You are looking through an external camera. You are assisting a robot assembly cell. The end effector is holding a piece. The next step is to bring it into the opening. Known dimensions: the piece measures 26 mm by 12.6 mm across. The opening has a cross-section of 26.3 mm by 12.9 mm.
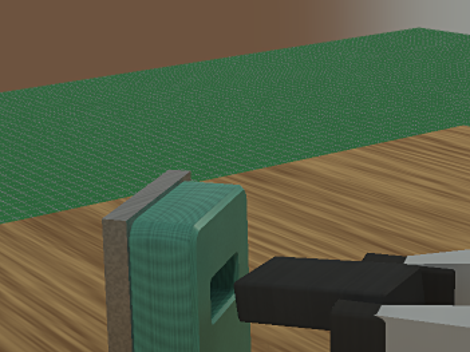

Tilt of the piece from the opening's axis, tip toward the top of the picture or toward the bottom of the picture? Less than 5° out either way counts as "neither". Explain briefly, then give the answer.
Tip at (256, 288)
30 mm back along its center line: (345, 295)
If it were straight, that would be at (354, 298)
The difference has a component of 2.2 px toward the top of the picture
At about 3.46 px/mm, that's 2.2 / 3.46 = 0.6 mm
Its tail end leans asin(0.6 / 30) = 1° that way, so its tip points toward the bottom of the picture
=> neither

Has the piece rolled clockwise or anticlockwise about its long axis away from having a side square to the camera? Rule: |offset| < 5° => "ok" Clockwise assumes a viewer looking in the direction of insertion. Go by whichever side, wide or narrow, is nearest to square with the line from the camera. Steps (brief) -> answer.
Across its tip, its midline runs from (253, 271) to (258, 304)
Square to the camera, that would run from (257, 270) to (255, 305)
So it's rolled about 21° anticlockwise
=> Anticlockwise

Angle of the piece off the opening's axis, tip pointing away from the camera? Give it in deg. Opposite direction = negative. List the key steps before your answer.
If it were straight, the piece would be seen about 74° from end-on
It's seen about 59° from end-on
Its tail end leans 74 - 59 = 15° nearer to the camera, so its tip points further from the camera
=> 15

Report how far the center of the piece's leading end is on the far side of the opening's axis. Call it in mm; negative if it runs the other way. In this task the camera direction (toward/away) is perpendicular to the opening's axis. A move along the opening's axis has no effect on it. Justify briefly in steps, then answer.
Tip at (256, 288), opening at (225, 287)
Gap along the axis ≈ 10.1 mm
Pushed straight in, it lands at (224, 284)
Its miss has a component of 0.9 px nearer to the camera
Scale that way ≈ 0.97 px/mm
Offset = 0.9 / 0.97 = 0.9 mm
=> -0.9
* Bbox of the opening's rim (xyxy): [211, 253, 238, 322]
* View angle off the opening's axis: 73°
